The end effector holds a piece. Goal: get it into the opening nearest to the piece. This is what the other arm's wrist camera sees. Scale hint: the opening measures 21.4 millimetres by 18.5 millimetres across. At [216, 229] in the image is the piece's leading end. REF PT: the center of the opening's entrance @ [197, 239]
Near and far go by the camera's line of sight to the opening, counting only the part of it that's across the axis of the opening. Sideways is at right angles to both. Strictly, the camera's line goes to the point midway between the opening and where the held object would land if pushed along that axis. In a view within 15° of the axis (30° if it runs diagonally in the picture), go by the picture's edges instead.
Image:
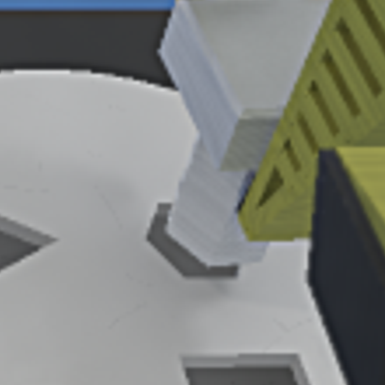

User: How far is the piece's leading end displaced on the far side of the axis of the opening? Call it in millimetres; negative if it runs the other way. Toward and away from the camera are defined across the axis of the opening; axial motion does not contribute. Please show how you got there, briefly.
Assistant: Leading end at [216, 229], opening at [197, 239]
Gap along the axis ≈ 7.2 mm
Pushed straight in, it lands at [204, 254]
Its miss has a component of 10.2 px towards the camera
Scale that way ≈ 3.74 px/mm
Offset = 10.2 / 3.74 = 2.7 mm
=> -2.7
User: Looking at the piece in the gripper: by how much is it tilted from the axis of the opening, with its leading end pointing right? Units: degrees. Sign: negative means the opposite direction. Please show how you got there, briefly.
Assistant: Leading end at [216, 229]
30 mm back along its center line: [264, 110]
If it were straight, that would be at [274, 114]
The difference has a component of 11.1 px left
At about 5.97 px/mm, that's 11.1 / 5.97 = 1.9 mm
Its back end leans asin(1.9 / 30) = 4° that way, so its leading end points right
=> +4
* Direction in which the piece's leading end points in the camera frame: [-0.17, 0.72, 0.67]
